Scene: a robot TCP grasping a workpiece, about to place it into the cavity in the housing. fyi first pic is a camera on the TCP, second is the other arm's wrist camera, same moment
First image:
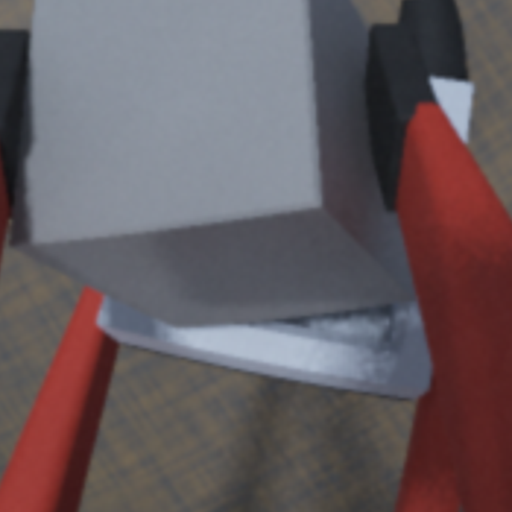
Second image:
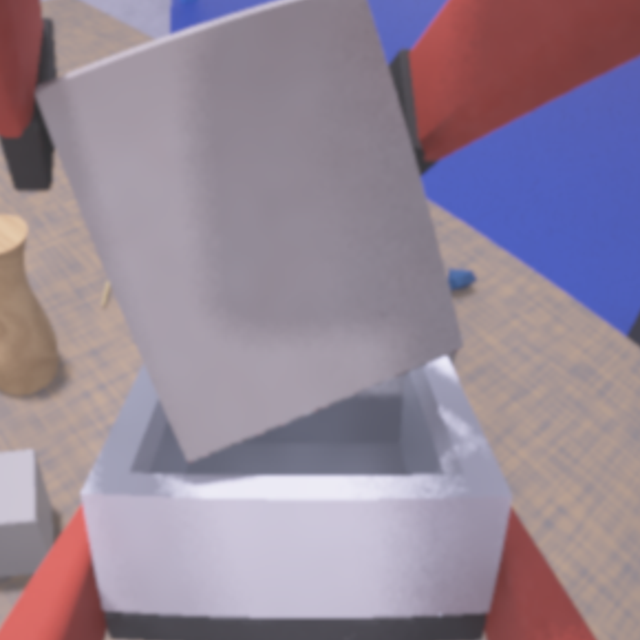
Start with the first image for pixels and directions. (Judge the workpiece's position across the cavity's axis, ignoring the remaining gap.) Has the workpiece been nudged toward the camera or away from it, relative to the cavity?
Toward it
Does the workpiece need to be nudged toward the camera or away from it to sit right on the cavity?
Away from it
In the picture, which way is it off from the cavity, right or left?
left
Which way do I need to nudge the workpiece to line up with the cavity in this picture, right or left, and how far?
Right, 0.9 mm
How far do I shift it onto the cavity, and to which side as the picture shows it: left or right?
0.9 mm to the right
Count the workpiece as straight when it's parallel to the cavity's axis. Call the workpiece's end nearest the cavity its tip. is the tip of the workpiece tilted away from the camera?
no
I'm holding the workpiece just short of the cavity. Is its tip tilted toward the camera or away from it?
Toward the camera.
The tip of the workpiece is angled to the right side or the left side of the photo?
It is angled to the right side.
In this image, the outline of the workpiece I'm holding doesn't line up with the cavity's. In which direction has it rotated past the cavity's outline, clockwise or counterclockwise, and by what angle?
Counterclockwise, 14°.
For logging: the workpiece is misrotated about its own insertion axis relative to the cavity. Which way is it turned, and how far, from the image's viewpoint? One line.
counterclockwise 14 degrees
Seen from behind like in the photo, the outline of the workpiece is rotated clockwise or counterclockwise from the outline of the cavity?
counterclockwise
